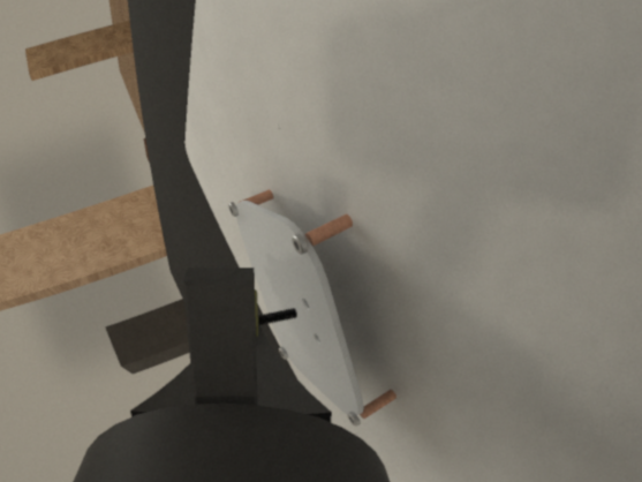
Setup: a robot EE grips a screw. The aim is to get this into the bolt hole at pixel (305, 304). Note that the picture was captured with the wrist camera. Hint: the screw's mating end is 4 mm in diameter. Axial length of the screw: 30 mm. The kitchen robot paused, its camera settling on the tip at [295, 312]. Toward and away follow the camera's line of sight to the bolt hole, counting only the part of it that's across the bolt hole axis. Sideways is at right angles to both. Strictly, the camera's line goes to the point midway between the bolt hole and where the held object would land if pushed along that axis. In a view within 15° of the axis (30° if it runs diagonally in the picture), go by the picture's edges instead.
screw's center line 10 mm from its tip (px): [267, 318]
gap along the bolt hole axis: 9 mm
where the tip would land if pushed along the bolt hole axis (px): [316, 301]
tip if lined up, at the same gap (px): [285, 314]
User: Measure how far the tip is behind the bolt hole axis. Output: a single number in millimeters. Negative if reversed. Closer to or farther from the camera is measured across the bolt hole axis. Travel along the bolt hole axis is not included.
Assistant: -13
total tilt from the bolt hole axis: 15°
